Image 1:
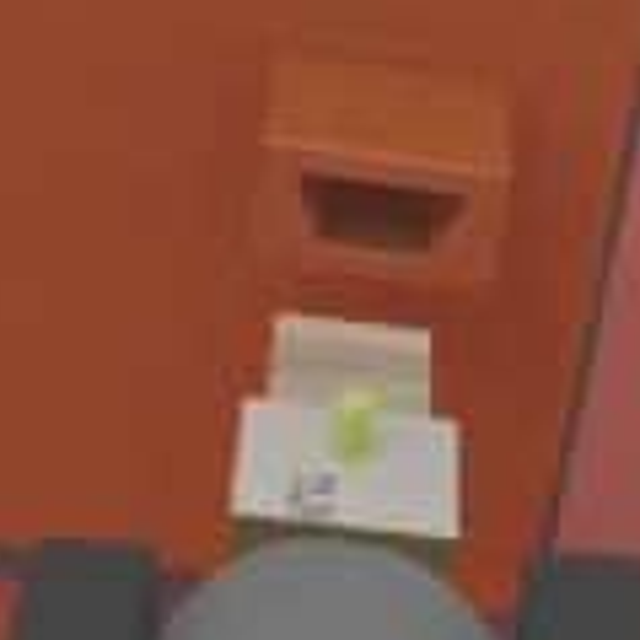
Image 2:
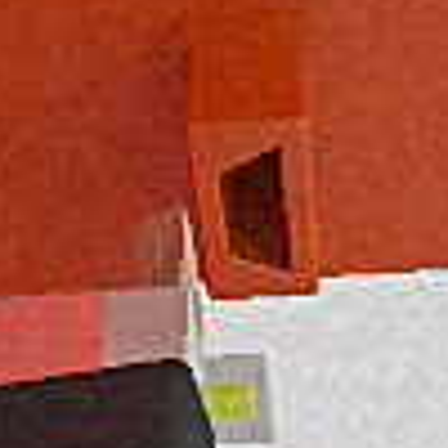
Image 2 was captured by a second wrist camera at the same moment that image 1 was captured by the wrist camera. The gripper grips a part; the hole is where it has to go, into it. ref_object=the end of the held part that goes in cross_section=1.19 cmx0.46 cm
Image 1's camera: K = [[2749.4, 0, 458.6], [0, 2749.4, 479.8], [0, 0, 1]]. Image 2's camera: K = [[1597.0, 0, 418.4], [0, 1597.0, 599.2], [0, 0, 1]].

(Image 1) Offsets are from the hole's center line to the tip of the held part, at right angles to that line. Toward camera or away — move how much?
7.6 mm toward the camera.
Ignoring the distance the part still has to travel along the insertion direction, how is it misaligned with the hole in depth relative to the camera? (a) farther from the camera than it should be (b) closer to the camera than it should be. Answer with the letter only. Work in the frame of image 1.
a
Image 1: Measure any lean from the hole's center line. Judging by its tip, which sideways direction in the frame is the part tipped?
Left
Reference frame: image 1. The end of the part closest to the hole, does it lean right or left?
It leans left.
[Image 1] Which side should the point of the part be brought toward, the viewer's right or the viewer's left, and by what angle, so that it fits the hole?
The viewer's right, 1.6°
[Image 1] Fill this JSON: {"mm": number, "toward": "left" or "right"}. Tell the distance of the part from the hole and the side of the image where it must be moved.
{"mm": 1.3, "toward": "right"}
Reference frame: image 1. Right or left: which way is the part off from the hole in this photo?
It's off to the left.
